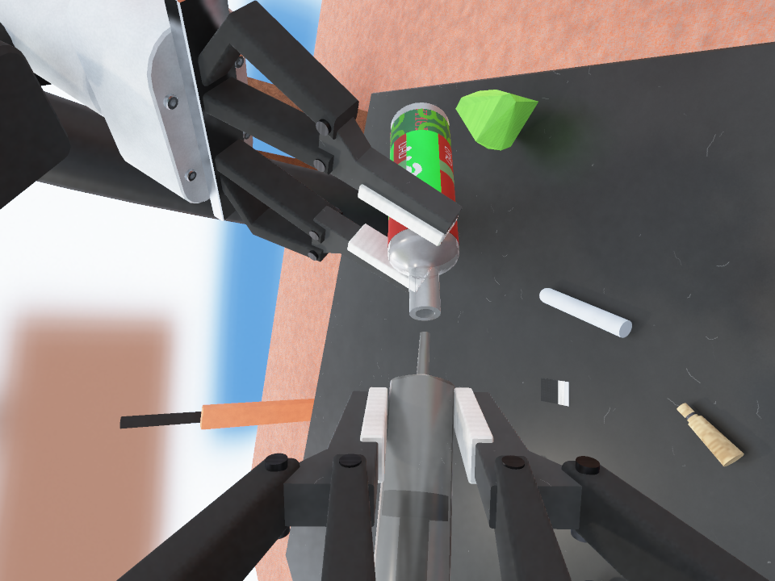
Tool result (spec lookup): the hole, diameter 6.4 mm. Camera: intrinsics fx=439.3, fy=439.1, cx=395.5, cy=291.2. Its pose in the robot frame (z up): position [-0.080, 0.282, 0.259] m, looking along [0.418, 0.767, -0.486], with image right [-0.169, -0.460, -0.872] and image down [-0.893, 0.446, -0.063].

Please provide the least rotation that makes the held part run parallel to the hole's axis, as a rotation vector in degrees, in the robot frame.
[1, -3, 3]
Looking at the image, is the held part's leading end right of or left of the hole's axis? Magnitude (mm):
left, 0.2 mm
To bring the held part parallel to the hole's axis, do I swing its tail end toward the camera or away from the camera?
toward
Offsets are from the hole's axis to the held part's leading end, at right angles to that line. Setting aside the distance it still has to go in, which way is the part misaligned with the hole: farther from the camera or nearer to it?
Farther
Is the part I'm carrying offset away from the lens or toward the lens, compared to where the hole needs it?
It's offset away from the lens.
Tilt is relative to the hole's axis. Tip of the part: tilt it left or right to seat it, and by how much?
Left by 4°
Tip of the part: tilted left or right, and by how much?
Right by 4°
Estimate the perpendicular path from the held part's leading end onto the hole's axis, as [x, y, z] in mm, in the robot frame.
[0.4, -3.6, 1.9]
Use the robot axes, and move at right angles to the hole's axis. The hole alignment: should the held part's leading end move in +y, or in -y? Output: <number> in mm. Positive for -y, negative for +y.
3.6
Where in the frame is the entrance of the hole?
(425, 313)
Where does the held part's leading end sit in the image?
(425, 333)
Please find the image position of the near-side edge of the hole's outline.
(424, 309)
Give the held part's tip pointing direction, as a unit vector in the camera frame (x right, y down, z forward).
[0.08, -0.87, 0.48]
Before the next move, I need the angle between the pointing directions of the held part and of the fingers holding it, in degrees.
53°
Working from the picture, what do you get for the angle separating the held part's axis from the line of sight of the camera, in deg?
67°
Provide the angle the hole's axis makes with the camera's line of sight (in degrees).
62°
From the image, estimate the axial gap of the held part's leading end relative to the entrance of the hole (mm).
5.3 mm
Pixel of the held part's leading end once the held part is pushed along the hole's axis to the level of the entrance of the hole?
(424, 319)
